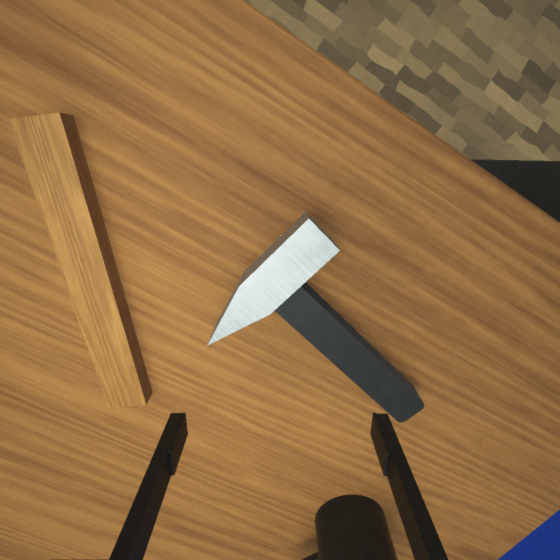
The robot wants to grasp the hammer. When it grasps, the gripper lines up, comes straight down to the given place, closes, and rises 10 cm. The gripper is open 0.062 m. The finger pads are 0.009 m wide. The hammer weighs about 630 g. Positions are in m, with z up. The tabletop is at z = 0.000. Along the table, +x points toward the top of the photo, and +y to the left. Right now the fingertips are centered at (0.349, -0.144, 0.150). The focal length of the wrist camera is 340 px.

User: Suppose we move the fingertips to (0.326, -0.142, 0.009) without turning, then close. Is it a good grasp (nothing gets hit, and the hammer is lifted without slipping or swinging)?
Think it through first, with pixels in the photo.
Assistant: Open fingertips: (235, 307) and (318, 308)
Their height above the table: 0.009 m
Way in: a finger hits the hammer at (230, 325).
Answer: No.

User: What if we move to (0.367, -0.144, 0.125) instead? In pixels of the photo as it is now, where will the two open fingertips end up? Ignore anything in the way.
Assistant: (199, 338) and (359, 338)

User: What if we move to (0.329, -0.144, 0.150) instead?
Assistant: (192, 465) and (366, 466)

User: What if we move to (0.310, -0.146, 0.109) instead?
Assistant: (219, 423) and (346, 423)

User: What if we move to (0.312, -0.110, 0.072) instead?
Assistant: (170, 374) and (275, 374)

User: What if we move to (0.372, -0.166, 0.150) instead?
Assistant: (250, 364) and (448, 365)

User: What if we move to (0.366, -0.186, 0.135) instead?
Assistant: (309, 354) and (482, 355)

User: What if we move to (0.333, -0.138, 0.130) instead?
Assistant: (189, 417) and (342, 418)

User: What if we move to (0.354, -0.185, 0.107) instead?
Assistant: (301, 343) and (439, 344)
